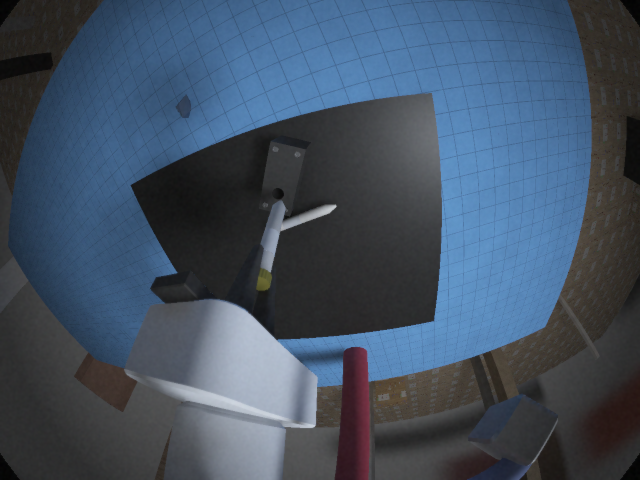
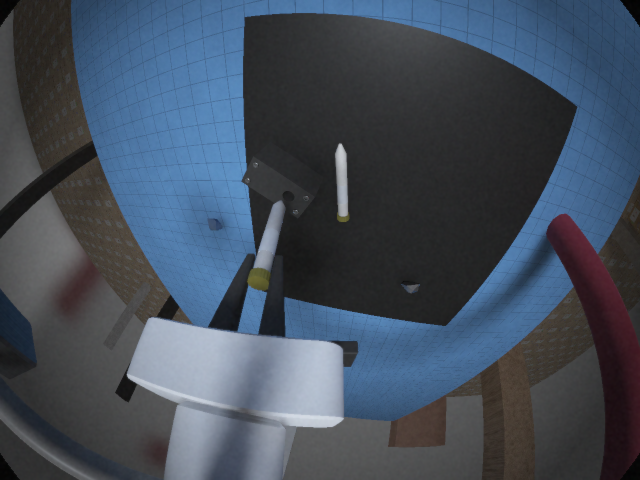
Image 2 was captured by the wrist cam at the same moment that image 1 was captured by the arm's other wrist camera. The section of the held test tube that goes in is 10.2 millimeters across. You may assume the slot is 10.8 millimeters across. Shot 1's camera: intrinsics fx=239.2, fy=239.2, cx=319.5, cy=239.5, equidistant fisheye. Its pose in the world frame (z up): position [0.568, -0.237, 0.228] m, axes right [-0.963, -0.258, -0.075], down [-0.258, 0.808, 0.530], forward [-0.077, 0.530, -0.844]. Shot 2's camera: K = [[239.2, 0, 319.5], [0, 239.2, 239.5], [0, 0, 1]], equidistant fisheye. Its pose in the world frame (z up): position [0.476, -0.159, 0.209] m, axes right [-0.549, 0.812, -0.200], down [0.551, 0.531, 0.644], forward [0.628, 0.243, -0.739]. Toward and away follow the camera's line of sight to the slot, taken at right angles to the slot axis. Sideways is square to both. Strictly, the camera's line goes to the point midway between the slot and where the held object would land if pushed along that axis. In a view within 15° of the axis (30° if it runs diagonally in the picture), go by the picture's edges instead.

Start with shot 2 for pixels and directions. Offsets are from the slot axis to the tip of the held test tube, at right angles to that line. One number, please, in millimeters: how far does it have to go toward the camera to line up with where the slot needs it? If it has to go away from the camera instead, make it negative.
-6.9 mm

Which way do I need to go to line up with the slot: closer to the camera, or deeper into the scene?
Deeper into the scene.
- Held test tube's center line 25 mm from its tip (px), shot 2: (275, 220)

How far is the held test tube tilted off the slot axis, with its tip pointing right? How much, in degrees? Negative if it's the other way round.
-9

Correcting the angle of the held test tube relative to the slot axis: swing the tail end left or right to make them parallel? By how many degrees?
9° left
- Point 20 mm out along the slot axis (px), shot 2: (280, 208)
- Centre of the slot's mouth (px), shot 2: (288, 196)
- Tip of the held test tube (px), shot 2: (280, 201)
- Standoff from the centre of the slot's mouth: 20.8 mm
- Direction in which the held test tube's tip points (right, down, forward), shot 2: [0.03, -0.66, 0.75]
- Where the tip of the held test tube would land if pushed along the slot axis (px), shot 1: (286, 192)
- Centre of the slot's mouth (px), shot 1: (278, 193)
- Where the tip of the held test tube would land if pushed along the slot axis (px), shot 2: (288, 188)
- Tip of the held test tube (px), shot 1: (280, 201)
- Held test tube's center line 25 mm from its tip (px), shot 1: (275, 220)
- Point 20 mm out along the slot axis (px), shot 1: (272, 202)
